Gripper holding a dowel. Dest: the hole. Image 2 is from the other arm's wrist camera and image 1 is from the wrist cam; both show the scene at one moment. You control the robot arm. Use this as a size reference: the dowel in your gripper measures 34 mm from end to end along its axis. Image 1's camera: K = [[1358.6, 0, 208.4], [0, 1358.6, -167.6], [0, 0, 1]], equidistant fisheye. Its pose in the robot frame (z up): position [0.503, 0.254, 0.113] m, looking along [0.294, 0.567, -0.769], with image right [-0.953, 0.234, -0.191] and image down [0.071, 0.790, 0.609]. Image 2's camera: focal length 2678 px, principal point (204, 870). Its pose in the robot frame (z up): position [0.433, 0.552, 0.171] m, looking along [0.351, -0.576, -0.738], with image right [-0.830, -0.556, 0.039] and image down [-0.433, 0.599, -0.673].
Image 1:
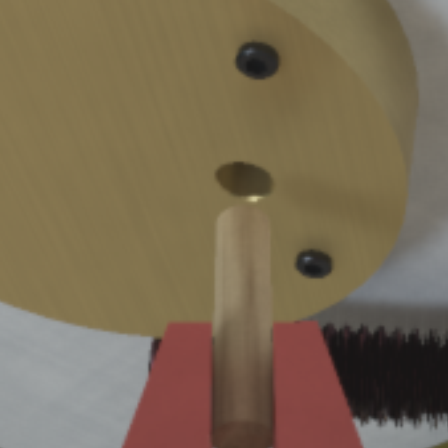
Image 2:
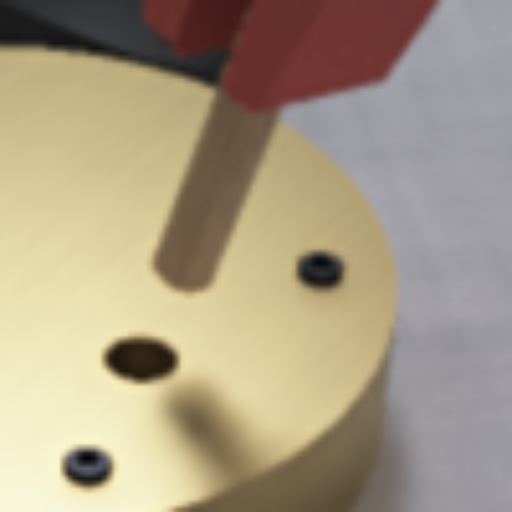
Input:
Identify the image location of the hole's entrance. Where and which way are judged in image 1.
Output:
(244, 181)
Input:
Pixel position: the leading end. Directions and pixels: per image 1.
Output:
(242, 220)
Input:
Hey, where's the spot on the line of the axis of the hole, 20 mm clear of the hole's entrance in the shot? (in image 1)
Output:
(213, 320)
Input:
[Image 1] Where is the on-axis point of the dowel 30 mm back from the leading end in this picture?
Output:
(242, 417)
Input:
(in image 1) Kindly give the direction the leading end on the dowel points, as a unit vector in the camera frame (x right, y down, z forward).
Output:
[0.02, -0.42, 0.91]
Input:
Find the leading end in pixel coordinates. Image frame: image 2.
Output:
(179, 279)
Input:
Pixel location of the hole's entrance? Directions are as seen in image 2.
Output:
(141, 359)
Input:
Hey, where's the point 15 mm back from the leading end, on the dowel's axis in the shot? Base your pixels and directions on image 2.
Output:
(232, 143)
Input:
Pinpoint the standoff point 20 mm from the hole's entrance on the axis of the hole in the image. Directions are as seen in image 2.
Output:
(145, 177)
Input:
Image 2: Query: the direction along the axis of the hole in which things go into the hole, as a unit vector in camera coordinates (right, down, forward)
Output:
[-0.04, 0.67, 0.74]
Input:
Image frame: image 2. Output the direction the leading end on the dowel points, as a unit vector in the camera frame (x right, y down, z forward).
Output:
[-0.32, 0.66, 0.67]
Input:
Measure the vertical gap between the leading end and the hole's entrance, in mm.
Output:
8.2 mm
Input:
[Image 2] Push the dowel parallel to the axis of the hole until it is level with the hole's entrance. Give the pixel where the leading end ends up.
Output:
(176, 350)
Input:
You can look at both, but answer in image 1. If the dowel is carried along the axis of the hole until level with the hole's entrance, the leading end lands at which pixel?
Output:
(255, 165)
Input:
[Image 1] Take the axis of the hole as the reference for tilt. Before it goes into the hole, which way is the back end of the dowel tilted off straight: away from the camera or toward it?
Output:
The back end is tilted 15° toward the camera.
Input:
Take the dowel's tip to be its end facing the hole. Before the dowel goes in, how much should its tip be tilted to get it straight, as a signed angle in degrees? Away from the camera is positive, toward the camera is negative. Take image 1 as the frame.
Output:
-15°
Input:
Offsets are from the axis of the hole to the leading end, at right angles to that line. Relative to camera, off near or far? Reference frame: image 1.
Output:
Near
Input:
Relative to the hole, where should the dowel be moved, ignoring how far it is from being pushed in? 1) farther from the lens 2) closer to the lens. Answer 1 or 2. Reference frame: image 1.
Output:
1
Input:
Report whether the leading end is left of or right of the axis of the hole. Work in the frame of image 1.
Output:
Right
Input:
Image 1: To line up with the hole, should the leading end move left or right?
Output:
Left
